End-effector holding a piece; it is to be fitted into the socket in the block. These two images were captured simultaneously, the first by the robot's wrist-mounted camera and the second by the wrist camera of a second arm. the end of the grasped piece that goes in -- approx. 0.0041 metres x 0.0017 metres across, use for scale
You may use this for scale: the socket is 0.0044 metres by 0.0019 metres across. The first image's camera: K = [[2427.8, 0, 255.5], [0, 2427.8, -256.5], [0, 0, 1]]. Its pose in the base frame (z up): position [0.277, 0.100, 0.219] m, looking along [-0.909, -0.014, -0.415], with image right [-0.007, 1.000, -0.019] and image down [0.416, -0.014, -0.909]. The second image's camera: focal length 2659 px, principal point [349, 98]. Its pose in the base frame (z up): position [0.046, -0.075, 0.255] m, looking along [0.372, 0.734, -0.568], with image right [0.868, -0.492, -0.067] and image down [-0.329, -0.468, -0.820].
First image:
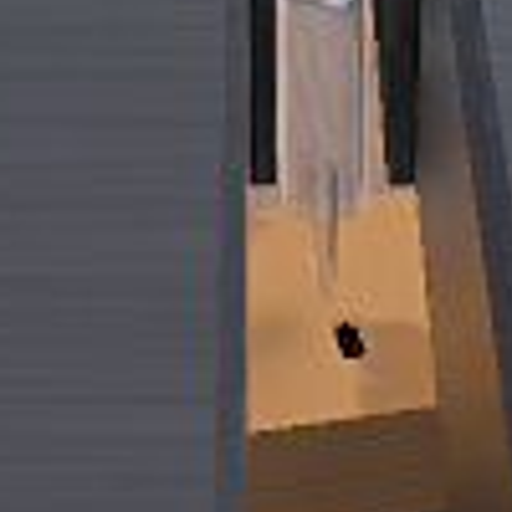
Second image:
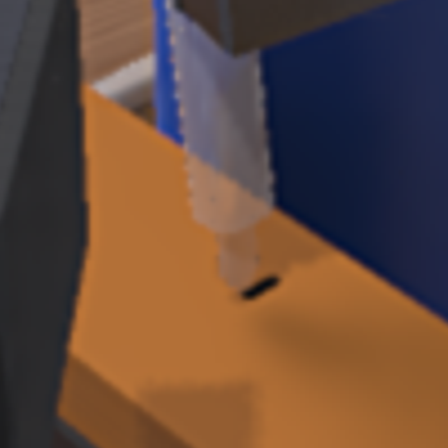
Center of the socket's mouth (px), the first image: [349, 341]
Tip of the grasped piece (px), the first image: [323, 293]
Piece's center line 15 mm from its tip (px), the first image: [322, 130]
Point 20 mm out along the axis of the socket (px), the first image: [348, 122]
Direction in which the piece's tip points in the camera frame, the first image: [0.02, 0.91, 0.42]
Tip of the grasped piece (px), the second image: [242, 288]
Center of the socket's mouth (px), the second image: [261, 287]
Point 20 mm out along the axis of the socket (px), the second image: [241, 113]
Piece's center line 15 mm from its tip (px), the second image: [227, 156]
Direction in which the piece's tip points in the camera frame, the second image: [0.07, 0.82, 0.57]
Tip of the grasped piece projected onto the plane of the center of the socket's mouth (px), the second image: [244, 308]
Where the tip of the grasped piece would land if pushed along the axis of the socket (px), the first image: [323, 318]

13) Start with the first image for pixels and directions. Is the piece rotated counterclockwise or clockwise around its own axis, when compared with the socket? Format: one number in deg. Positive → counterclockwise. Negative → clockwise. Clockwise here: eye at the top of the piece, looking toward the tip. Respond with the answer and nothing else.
-1
